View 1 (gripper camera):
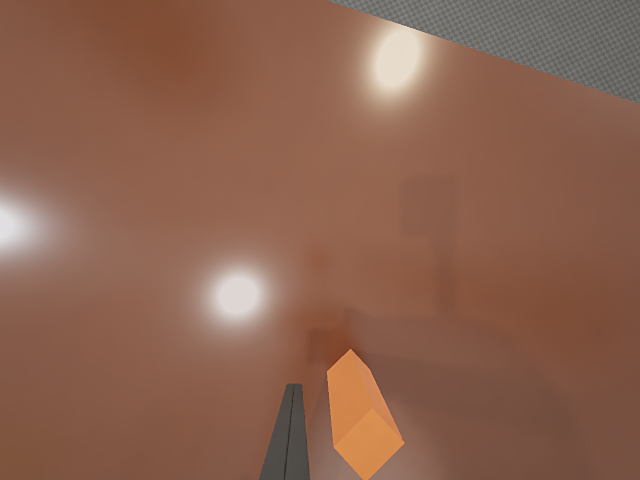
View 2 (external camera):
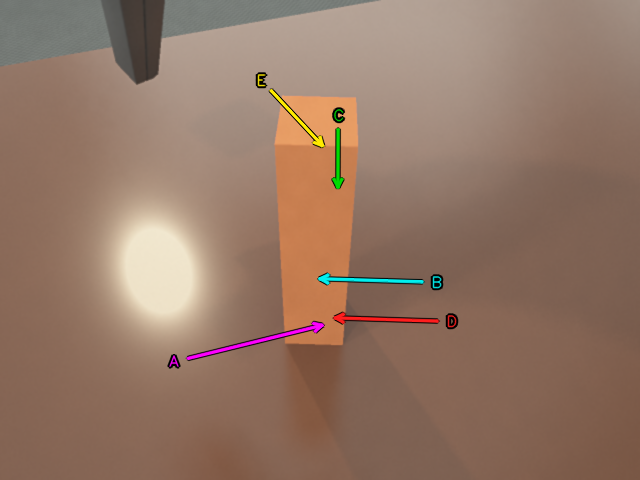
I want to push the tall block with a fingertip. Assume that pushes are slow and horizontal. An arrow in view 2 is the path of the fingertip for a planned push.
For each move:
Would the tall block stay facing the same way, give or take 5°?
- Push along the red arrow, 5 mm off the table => No
